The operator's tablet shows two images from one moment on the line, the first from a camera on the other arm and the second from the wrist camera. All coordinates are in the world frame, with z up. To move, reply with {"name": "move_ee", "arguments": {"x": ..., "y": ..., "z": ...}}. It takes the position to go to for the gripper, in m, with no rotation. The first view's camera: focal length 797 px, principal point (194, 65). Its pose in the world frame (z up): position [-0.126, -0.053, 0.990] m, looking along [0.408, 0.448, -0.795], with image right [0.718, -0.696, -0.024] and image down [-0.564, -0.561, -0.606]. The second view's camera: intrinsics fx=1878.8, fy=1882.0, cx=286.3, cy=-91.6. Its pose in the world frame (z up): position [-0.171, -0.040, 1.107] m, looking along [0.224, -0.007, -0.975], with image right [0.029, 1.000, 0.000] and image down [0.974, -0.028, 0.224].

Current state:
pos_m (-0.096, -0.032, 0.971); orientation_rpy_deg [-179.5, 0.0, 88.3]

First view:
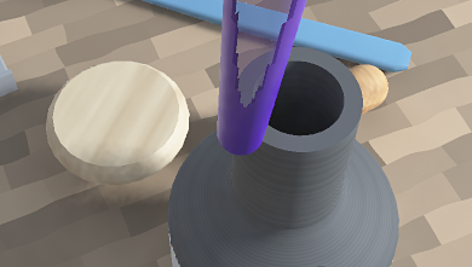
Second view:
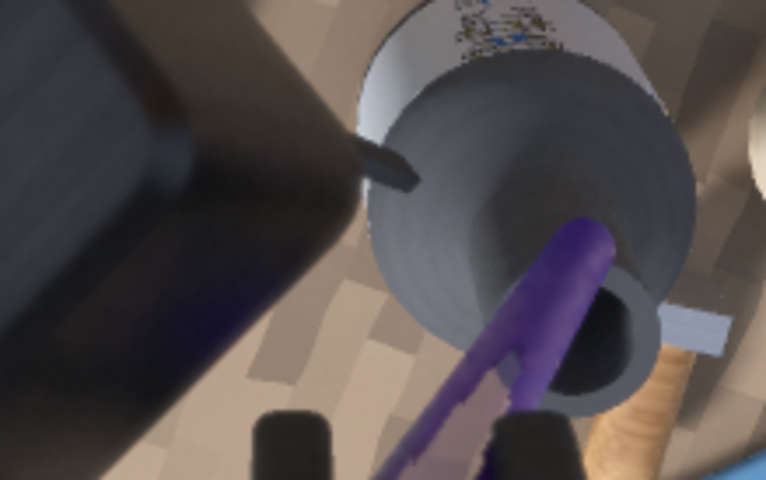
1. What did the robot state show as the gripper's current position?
(-0.096, -0.032, 0.971)
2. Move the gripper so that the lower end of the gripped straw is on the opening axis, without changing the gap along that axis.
{"name": "move_ee", "arguments": {"x": -0.081, "y": -0.033, "z": 0.971}}
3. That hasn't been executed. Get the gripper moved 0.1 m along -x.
{"name": "move_ee", "arguments": {"x": -0.196, "y": -0.032, "z": 0.971}}
